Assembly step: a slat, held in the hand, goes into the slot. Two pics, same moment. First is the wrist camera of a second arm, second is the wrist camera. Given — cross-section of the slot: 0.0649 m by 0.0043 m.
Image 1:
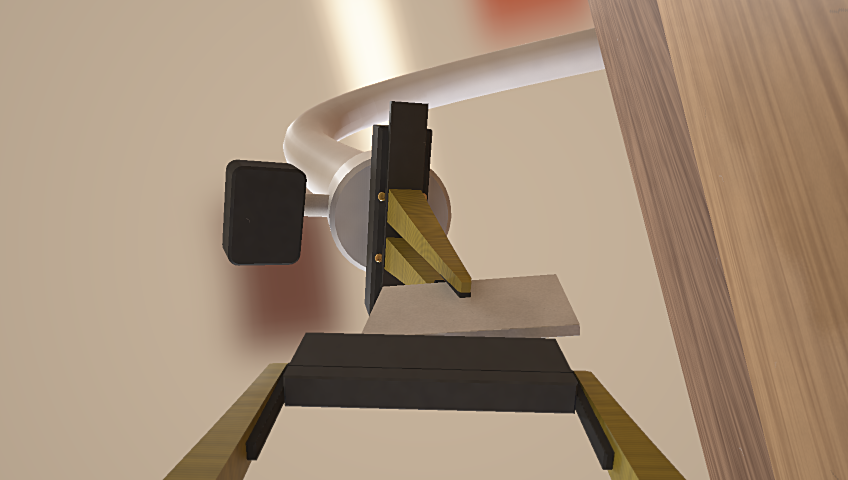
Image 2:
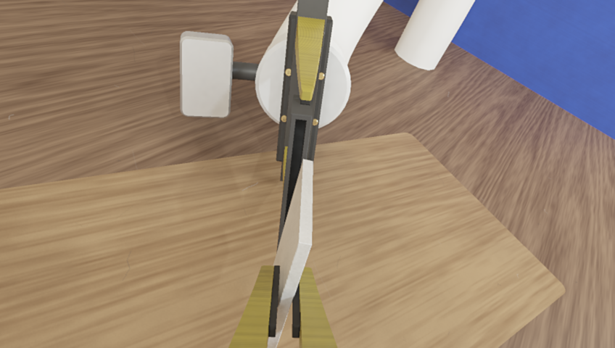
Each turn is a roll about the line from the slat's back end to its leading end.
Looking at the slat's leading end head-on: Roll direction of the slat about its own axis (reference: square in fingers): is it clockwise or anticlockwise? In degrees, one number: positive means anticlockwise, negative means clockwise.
9.9

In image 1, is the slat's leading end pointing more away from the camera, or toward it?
Toward
